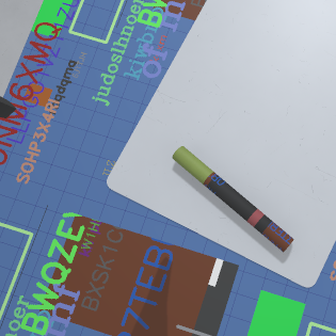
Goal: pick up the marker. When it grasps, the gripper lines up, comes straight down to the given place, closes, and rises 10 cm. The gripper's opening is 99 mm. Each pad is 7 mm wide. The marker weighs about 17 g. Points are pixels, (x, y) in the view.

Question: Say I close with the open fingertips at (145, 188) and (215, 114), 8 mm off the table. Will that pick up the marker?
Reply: Yes.
